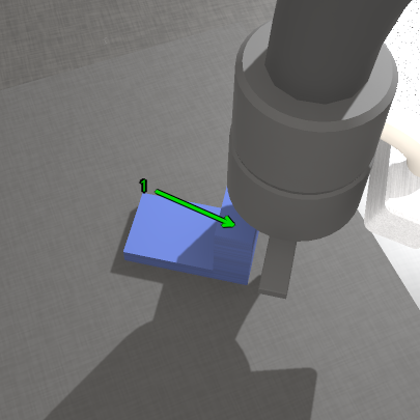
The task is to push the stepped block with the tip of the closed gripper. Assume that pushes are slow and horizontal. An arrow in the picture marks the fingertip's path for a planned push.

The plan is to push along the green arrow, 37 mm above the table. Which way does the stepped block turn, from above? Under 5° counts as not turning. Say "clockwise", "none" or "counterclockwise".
none
